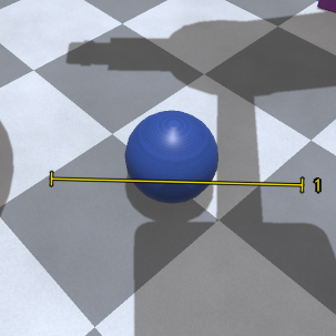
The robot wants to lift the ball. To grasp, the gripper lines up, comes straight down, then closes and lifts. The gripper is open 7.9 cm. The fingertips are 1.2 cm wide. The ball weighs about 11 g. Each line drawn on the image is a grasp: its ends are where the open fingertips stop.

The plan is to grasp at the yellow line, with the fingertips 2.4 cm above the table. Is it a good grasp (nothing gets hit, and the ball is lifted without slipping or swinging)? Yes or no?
No
